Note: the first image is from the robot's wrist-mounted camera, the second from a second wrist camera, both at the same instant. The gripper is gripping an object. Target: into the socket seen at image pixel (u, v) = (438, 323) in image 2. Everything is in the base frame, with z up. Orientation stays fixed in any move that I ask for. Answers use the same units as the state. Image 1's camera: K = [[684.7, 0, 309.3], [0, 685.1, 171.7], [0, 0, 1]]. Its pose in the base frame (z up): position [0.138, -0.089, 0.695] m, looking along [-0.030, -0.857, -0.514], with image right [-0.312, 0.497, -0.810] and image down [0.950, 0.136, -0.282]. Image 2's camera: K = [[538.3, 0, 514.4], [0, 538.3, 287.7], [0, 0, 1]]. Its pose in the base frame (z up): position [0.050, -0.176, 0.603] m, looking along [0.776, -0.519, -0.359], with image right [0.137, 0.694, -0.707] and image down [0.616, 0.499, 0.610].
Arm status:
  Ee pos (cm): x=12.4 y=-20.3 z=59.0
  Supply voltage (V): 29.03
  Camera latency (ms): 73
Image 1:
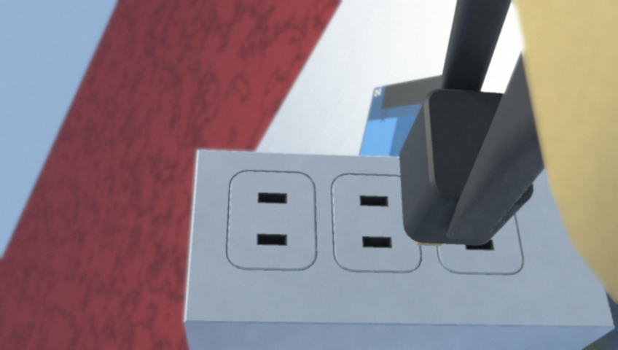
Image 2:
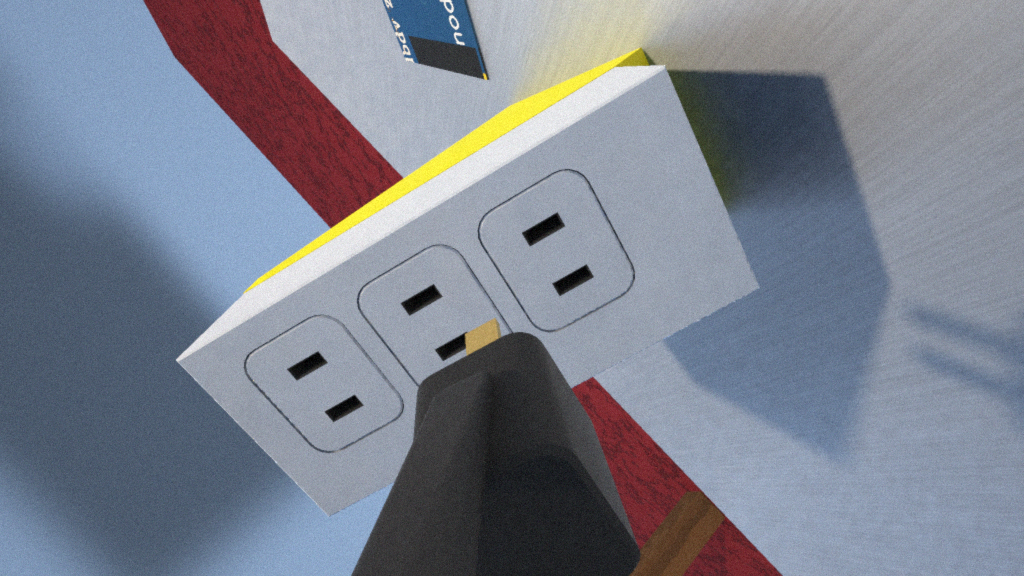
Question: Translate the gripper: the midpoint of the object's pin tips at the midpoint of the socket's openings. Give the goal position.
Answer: x=12.8 y=-22.0 z=59.2
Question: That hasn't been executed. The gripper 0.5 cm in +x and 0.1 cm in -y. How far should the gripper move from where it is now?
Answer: x=0.5 y=-0.1 z=0.0
